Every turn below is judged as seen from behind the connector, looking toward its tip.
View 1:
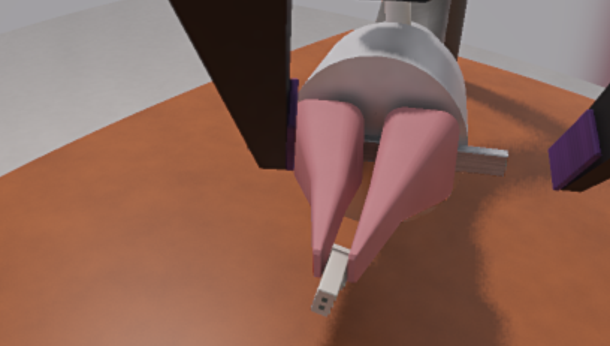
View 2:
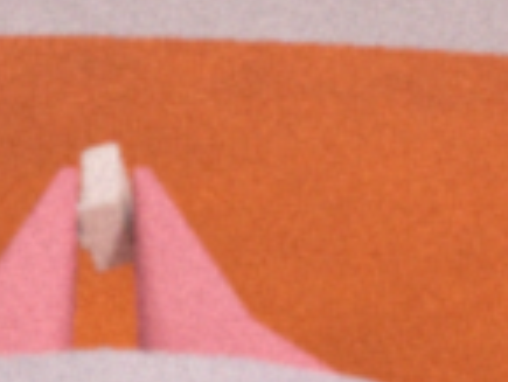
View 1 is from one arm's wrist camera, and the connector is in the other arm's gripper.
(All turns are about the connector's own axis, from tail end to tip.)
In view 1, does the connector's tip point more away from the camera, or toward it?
Toward
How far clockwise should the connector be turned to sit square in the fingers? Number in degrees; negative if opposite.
16.7
